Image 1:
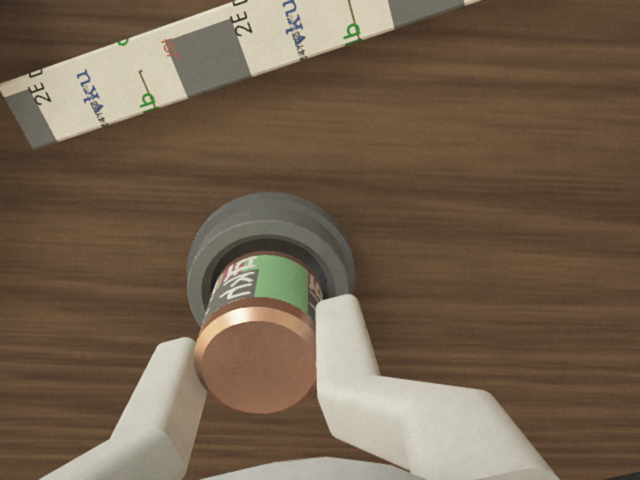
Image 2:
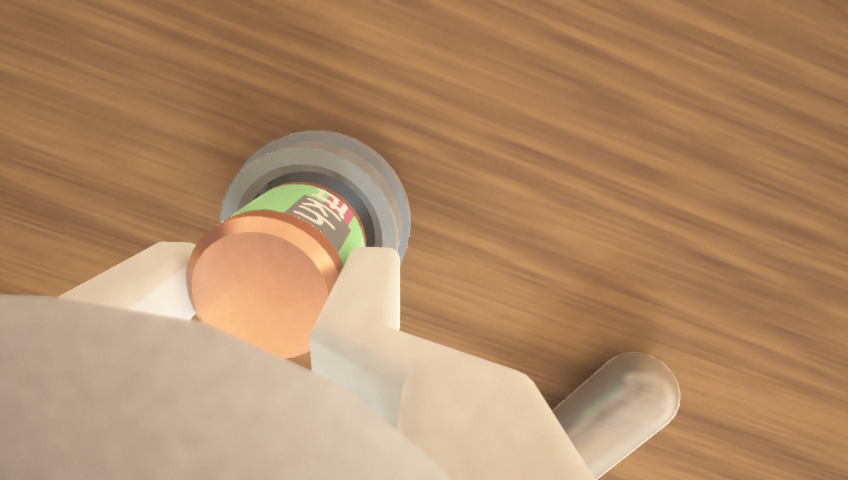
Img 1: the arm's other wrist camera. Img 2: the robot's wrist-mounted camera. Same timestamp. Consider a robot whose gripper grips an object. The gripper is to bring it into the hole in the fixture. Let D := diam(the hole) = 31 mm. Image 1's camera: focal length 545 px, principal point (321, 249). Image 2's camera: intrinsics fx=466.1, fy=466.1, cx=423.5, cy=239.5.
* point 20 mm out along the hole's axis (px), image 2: (280, 272)
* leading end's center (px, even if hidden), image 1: (268, 295)
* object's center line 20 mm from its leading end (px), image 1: (262, 340)
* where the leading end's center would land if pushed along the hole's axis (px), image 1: (268, 295)
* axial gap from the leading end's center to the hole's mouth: 0 mm
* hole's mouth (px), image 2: (308, 238)
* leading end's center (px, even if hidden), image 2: (308, 238)
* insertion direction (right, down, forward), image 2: [0.04, -0.34, 0.94]
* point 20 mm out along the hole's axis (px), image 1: (262, 340)
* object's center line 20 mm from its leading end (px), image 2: (279, 273)
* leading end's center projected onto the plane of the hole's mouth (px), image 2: (308, 238)
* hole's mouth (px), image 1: (268, 295)
